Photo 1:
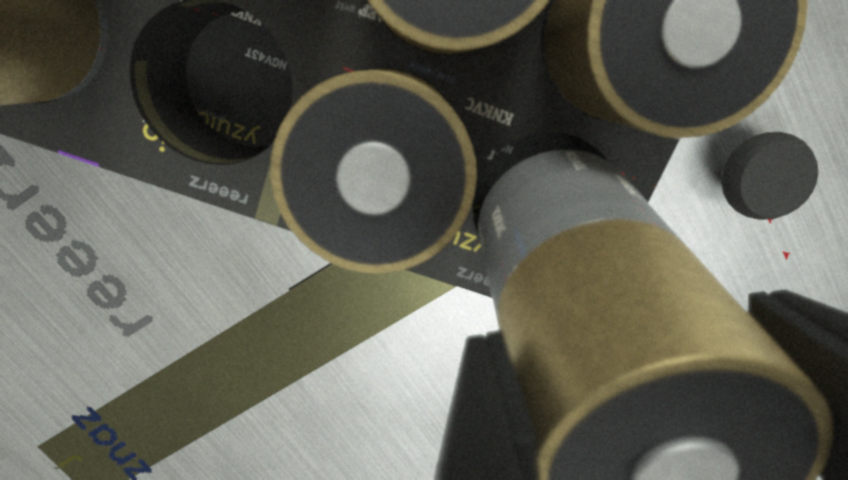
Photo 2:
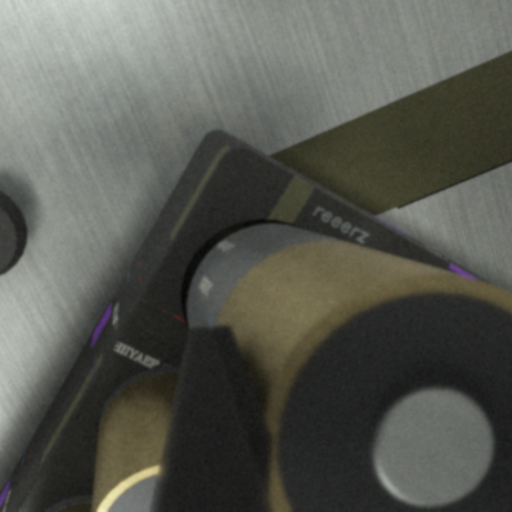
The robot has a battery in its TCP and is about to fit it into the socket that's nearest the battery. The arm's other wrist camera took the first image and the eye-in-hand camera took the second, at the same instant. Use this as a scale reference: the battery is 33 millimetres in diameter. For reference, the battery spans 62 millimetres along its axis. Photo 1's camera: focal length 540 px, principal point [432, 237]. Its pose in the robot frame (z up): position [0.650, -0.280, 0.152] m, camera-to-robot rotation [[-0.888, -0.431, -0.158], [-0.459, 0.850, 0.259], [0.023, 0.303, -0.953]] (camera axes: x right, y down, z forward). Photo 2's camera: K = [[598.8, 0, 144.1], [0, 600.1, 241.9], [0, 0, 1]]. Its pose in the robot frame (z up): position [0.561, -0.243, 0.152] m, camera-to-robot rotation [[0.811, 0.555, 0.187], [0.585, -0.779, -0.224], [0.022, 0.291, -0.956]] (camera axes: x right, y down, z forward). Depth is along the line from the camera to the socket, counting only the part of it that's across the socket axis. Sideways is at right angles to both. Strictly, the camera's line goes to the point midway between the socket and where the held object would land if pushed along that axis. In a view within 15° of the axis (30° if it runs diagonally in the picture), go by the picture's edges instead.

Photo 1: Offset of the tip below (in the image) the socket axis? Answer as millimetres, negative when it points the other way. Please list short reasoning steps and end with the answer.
Tip at [556, 224], socket at [546, 206]
Gap along the axis ≈ 9.5 mm
Pushed straight in, it lands at [545, 212]
Its miss has a component of 5.6 px down in the image
Scale that way ≈ 4.28 px/mm
Offset = 5.6 / 4.28 = 1.3 mm
Answer: 1.3

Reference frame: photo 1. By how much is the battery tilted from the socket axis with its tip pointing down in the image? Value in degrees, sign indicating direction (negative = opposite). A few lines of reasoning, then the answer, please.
Tip at [556, 224]
50 mm back along its center line: [644, 399]
If it were straight, that would be at [654, 338]
The difference has a component of 65.4 px down in the image
At about 7.06 px/mm, that's 65.4 / 7.06 = 9.3 mm
Its back end leans asin(9.3 / 50) = 11° that way, so its tip points up in the image
Answer: -11
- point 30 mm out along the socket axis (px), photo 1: [584, 249]
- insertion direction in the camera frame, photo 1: [-0.02, -0.30, 0.95]
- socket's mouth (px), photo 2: [258, 294]
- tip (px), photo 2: [269, 306]
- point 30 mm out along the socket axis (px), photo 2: [295, 362]
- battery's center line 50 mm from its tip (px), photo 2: [379, 401]
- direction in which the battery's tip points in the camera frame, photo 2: [-0.05, -0.11, 0.99]
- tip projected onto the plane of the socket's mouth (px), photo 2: [259, 289]
